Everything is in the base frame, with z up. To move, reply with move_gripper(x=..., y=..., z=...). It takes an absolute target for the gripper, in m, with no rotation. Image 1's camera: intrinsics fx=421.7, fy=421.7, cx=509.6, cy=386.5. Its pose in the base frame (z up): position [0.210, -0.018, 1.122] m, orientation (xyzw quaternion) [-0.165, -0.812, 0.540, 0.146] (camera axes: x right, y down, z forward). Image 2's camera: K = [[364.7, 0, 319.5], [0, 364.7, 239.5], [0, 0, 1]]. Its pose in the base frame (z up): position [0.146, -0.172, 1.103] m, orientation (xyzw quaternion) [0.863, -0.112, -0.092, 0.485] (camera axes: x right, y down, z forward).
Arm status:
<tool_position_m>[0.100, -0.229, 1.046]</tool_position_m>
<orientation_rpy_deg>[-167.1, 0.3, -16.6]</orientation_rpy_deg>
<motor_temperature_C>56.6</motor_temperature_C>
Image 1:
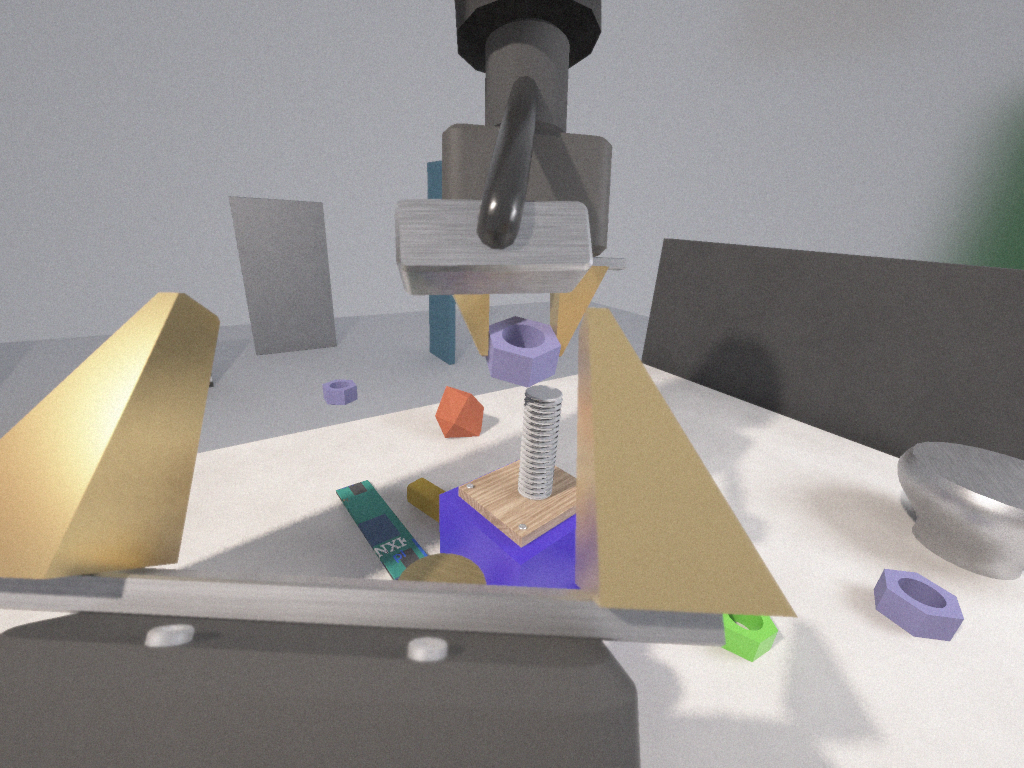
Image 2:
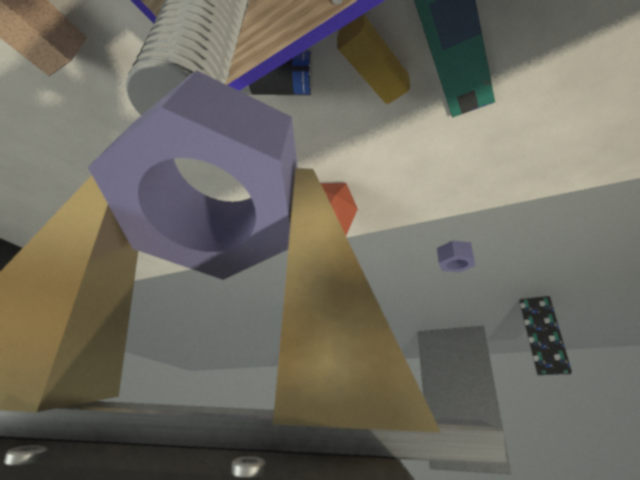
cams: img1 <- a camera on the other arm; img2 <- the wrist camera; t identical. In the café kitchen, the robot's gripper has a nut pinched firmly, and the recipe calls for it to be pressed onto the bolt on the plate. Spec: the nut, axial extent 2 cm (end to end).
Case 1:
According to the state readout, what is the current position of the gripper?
[0.100, -0.229, 1.046]

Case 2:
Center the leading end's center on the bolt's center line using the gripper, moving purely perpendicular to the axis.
move_gripper(x=0.086, y=-0.221, z=1.046)
